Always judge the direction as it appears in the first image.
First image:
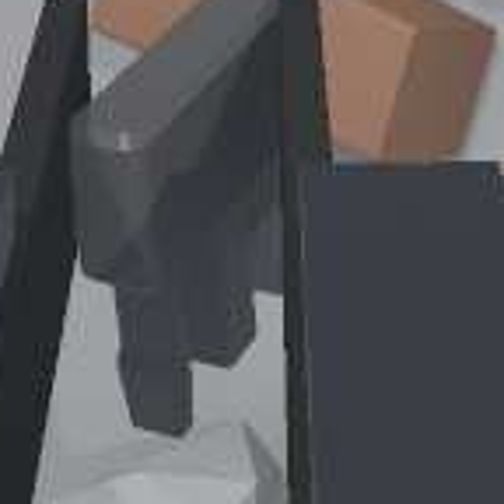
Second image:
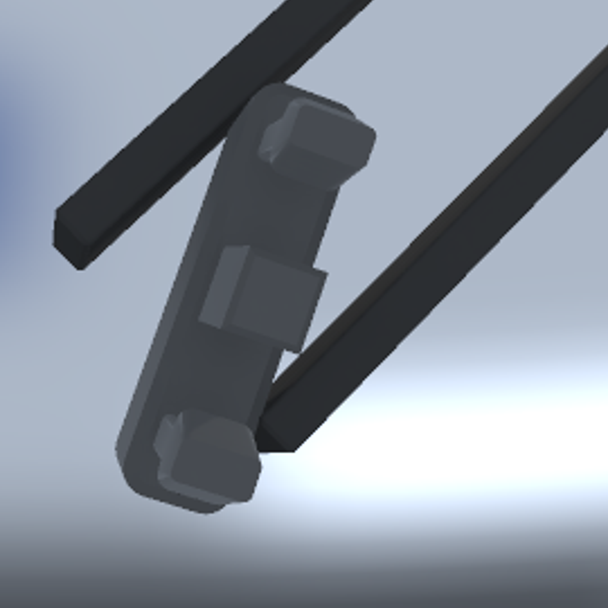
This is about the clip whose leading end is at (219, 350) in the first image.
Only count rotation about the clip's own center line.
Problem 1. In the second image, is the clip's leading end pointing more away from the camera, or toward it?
toward

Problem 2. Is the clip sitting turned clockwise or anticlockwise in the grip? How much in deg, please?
26.7° clockwise

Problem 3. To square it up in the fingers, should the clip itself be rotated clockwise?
no

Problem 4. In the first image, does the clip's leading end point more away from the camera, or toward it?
away
